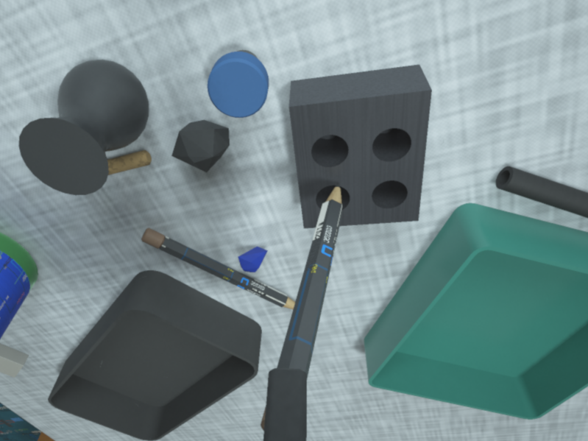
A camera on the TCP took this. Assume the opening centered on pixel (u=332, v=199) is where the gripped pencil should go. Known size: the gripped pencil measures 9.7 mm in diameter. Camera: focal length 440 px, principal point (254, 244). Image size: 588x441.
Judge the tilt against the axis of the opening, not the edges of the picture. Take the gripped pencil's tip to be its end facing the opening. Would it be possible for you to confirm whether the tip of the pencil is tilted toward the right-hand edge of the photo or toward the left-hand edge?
It is tilted toward the right-hand edge.
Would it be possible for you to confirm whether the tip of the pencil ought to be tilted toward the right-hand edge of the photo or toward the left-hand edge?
It ought to be tilted toward the left-hand edge.
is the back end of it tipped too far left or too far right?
left
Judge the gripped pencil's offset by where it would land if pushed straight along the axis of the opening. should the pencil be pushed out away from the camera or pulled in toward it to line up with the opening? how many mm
pushed out away from the camera, 10 mm
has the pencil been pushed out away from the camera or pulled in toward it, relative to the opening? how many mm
pulled in toward the camera, 10 mm
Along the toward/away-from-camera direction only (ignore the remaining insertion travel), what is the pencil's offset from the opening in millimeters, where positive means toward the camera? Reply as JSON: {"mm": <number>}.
{"mm": 10}
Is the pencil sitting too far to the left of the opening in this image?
No
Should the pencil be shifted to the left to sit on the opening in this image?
Yes
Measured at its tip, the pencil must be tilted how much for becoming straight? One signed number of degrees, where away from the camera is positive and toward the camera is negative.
-5°
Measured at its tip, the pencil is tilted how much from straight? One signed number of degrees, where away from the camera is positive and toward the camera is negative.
+5°
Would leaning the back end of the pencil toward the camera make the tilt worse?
Yes
